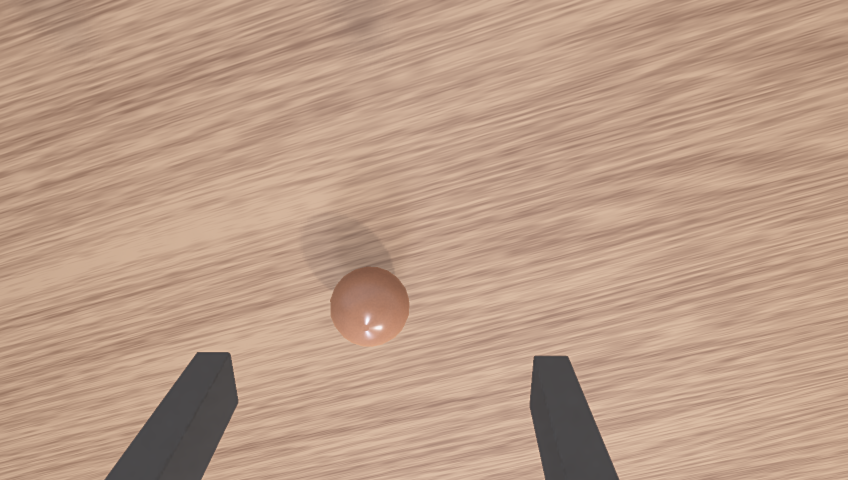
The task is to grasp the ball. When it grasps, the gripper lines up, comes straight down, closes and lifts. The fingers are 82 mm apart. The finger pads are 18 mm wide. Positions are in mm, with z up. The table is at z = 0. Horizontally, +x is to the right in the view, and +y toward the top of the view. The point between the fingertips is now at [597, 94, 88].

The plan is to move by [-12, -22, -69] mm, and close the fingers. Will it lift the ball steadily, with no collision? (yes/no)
yes

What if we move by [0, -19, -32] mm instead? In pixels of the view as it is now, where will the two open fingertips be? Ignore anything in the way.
[272, 366] and [513, 369]

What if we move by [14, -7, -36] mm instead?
[312, 331] and [555, 333]

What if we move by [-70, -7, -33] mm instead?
[62, 332] and [304, 334]

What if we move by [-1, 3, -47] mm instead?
[274, 287] and [509, 289]
